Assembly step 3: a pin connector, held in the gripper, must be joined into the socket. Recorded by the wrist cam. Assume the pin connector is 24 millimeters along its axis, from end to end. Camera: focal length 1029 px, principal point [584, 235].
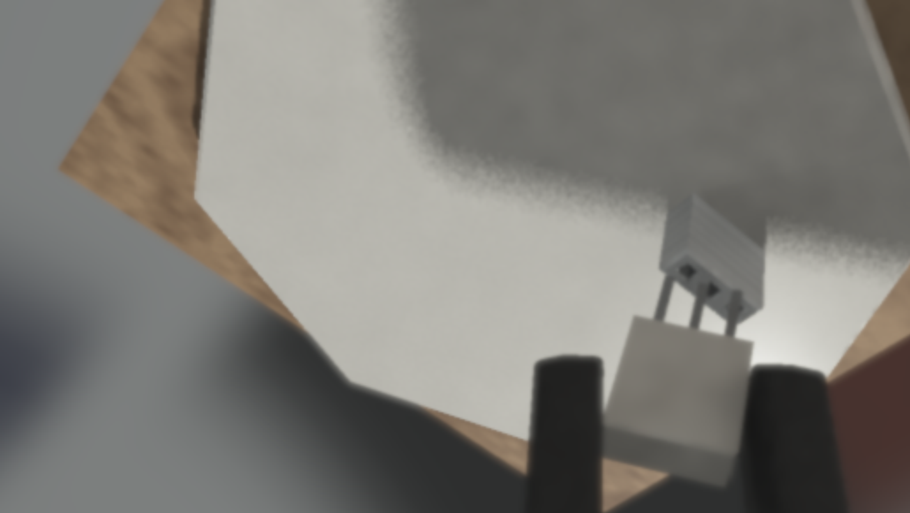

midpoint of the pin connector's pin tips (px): [703, 287]
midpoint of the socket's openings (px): [711, 291]
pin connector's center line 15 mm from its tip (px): [680, 386]
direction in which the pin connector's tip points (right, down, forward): [0.23, -0.56, 0.80]
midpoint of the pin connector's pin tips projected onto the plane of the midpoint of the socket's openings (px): [704, 267]
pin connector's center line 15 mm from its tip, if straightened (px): [692, 395]

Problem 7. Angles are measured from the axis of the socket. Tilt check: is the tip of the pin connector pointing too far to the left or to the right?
right

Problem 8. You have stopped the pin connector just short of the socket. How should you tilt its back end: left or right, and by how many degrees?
Right, 4°

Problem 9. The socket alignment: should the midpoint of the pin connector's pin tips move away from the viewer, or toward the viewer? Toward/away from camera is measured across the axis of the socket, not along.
away

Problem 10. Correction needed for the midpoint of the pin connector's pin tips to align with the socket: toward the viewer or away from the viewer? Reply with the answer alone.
away

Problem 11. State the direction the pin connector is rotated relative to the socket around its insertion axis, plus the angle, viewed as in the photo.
counterclockwise, 36°

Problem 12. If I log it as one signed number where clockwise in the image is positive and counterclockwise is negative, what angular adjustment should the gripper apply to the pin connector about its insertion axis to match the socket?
36°

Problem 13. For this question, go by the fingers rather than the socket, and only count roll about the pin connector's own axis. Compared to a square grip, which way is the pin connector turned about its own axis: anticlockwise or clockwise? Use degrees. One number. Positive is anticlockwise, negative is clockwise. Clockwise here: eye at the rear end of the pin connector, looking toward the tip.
-3

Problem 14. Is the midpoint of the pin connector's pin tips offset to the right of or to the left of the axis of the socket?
left

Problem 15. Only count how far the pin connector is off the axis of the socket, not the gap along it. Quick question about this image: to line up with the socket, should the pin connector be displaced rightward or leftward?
It should be displaced rightward.

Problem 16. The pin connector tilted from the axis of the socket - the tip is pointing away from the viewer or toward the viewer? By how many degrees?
4° away

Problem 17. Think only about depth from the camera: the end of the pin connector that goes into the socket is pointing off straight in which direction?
Away from the camera
